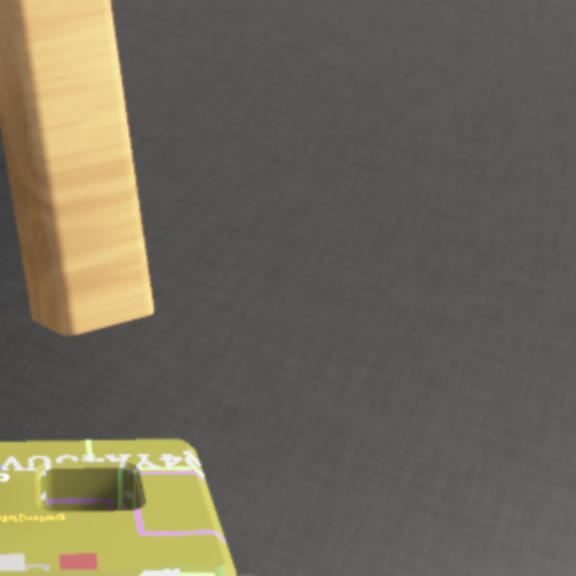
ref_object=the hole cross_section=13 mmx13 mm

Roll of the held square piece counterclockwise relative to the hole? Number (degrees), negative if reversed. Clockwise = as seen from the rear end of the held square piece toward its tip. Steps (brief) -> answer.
Across its tip, its midline runs from [46, 326] to [135, 303]
Matched to the hole, that would run from [42, 322] to [140, 307]
So it's rolled about 21° counterclockwise
Answer: 21
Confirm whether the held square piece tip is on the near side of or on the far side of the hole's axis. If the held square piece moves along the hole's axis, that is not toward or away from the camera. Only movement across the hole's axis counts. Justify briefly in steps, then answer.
Tip at [91, 314], hole at [89, 485]
Gap along the axis ≈ 25.8 mm
Pushed straight in, it lands at [92, 503]
Its miss has a component of 17.7 px to the near side
Scale that way ≈ 3.59 px/mm
Offset = 17.7 / 3.59 = 4.9 mm
Answer: Near side
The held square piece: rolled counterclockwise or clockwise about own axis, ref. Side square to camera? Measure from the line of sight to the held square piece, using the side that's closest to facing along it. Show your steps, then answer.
Across its tip, its midline runs from [46, 326] to [135, 303]
Square to the camera, that would run from [42, 322] to [140, 307]
So it's rolled about 22° counterclockwise
Answer: Counterclockwise
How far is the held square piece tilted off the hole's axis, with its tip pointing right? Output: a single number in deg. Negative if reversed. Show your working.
Tip at [91, 314]
30 mm back along its center line: [54, 72]
If it were straight, that would be at [90, 70]
The difference has a component of 36.7 px left
At about 8.58 px/mm, that's 36.7 / 8.58 = 4.3 mm
Its rear end leans asin(4.3 / 30) = 8° that way, so its tip points right
Answer: 8
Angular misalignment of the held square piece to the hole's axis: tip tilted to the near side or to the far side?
Near side
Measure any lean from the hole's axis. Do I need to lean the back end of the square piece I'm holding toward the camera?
Yes.
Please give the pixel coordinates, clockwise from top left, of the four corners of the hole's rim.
[39, 464], [133, 463], [143, 508], [41, 509]
